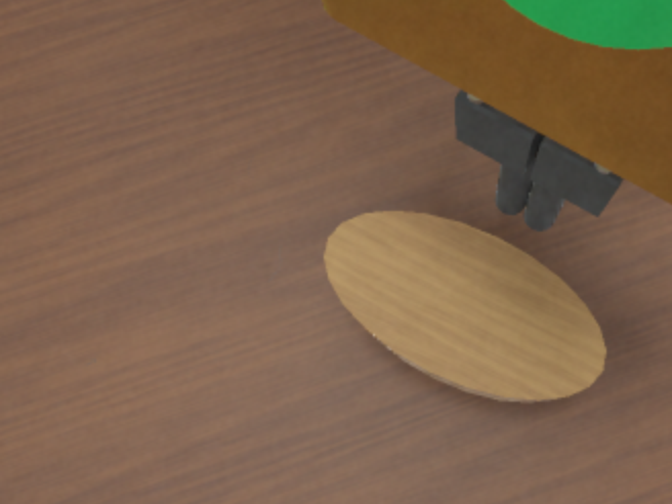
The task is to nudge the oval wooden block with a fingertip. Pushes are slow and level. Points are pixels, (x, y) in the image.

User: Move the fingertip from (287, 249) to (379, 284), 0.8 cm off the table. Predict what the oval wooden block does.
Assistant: It slides along with almost no turn.
